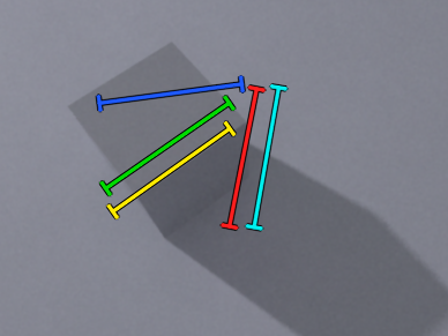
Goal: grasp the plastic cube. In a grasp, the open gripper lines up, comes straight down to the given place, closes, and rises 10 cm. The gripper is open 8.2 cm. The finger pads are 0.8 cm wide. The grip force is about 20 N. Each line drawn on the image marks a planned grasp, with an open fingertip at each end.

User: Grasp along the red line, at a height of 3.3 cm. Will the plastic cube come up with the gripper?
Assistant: No
